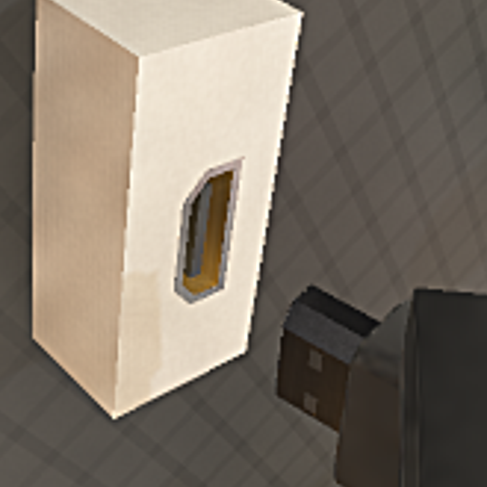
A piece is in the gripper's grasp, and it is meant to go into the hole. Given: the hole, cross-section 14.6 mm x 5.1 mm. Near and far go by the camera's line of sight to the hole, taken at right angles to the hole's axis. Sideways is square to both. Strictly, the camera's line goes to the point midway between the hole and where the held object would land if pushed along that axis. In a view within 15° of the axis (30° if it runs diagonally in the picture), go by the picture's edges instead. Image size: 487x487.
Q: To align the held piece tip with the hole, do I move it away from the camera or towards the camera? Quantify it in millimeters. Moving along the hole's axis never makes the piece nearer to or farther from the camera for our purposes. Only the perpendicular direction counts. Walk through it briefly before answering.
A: Tip at [290, 347], hole at [205, 236]
Gap along the axis ≈ 12.9 mm
Pushed straight in, it lands at [204, 277]
Its miss has a component of 24.6 px away from the camera
Scale that way ≈ 5.6 px/mm
Offset = 24.6 / 5.6 = 4.4 mm
Answer: 4.4 mm towards
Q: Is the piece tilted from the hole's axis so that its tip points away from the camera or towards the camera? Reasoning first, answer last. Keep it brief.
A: Tip at [290, 347]
10 mm back along its center line: [376, 397]
If it were straight, that would be at [363, 408]
The difference has a component of 4.9 px away from the camera
At about 4.23 px/mm, that's 4.9 / 4.23 = 1.2 mm
Its back end leans asin(1.2 / 10) = 7° that way, so its tip points towards the camera
Answer: Towards
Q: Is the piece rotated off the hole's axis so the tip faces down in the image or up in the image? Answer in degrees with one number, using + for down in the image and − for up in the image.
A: 9
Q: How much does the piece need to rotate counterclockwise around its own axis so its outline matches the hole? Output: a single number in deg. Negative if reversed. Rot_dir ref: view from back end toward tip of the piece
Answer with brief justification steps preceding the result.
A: Across its tip, its midline runs from [276, 360] to [304, 334]
Matched to the hole, that would run from [277, 358] to [303, 336]
So it's rolled about 7° counterclockwise
Answer: -7
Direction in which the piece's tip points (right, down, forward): [-0.79, -0.46, 0.40]
